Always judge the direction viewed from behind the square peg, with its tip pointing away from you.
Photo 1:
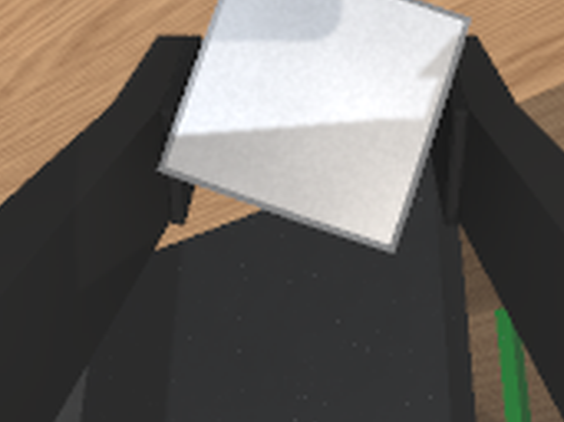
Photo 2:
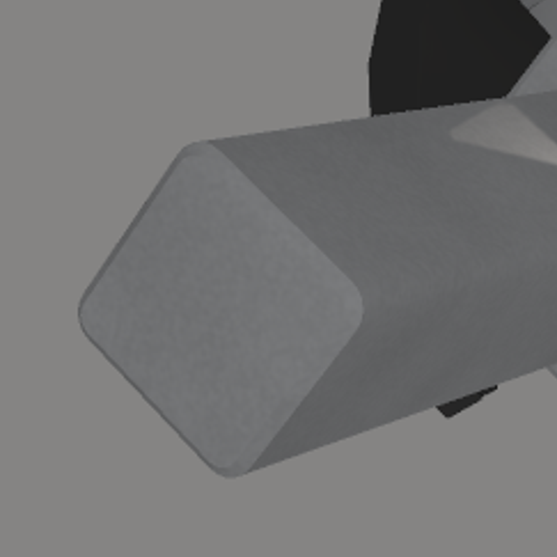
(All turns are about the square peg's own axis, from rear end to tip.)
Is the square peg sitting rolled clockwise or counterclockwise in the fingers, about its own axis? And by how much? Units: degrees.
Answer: Clockwise, 18.9°
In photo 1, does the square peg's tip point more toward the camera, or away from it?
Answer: Away
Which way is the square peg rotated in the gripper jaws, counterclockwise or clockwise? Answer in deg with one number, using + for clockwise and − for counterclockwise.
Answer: 18.9
